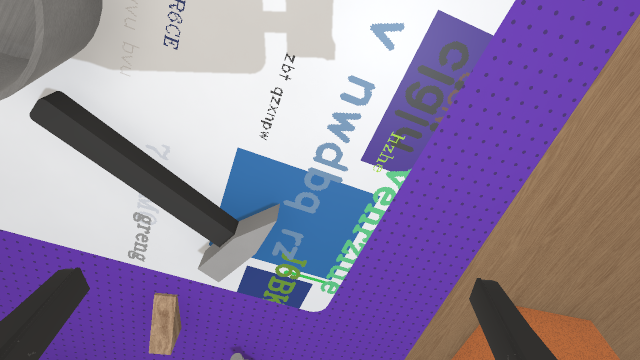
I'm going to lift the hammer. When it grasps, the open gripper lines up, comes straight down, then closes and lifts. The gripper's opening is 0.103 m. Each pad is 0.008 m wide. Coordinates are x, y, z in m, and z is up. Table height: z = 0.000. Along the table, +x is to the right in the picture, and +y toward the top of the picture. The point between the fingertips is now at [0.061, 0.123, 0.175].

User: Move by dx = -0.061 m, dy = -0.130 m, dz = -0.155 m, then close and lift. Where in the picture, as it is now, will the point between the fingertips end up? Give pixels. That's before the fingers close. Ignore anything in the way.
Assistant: [237, 246]

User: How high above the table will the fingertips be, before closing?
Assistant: 0.020 m

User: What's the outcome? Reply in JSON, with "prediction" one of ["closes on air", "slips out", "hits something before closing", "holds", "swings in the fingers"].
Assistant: {"prediction": "holds"}
